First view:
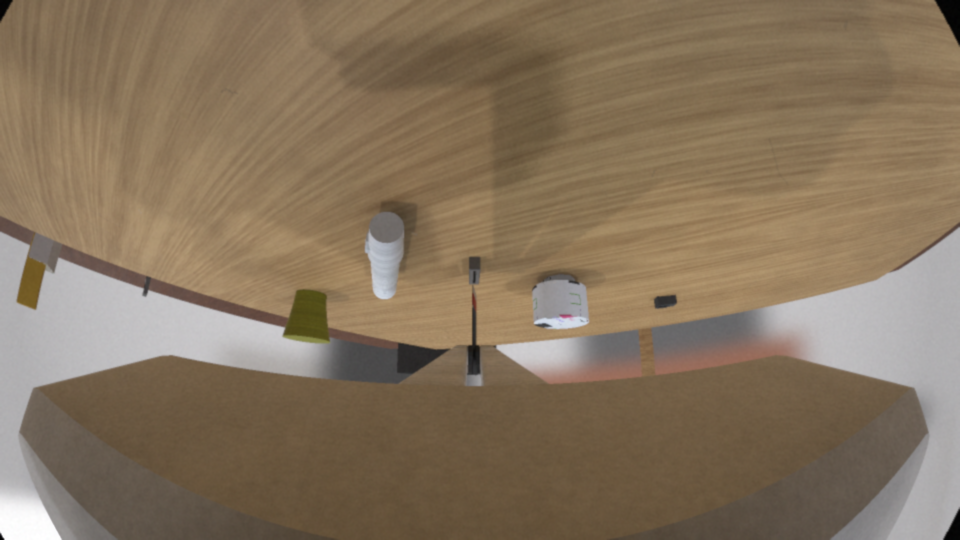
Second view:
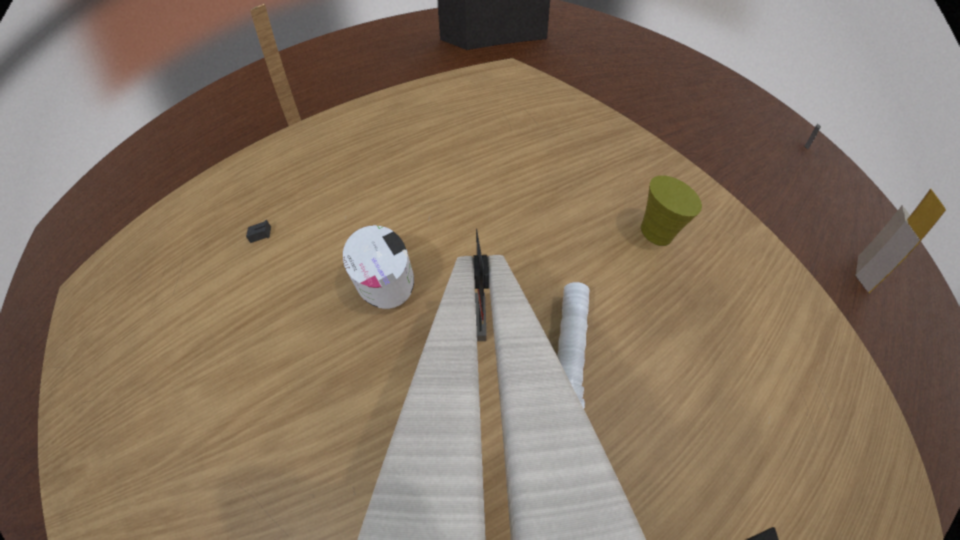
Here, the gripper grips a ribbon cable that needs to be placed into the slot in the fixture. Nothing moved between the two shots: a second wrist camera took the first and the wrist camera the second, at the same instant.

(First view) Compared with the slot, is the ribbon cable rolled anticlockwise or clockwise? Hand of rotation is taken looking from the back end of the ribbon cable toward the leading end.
Anticlockwise
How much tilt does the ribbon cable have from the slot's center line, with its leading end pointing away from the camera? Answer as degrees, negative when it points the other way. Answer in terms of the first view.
0
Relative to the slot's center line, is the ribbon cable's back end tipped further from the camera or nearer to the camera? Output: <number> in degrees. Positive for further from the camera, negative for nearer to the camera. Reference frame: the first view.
0
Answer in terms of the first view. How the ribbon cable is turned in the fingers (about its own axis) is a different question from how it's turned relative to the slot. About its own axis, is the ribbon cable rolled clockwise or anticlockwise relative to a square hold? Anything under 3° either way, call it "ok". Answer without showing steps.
Anticlockwise
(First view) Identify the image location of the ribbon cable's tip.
(474, 290)
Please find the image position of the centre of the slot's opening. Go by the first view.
(474, 277)
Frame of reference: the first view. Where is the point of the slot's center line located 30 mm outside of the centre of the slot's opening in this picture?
(474, 333)
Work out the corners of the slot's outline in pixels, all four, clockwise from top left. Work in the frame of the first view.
(473, 271), (475, 271), (475, 283), (473, 283)
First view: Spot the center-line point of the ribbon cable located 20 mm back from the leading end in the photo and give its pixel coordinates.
(474, 327)
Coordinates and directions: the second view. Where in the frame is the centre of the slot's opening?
(480, 313)
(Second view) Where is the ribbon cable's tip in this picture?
(480, 305)
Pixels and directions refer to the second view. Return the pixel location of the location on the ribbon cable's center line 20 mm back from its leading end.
(480, 283)
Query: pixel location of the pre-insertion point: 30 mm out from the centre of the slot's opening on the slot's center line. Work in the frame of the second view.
(479, 279)
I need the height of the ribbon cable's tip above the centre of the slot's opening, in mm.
7
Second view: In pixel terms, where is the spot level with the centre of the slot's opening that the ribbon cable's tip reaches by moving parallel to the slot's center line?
(480, 313)
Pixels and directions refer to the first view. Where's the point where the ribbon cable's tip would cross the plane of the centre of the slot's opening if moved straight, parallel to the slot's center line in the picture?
(474, 277)
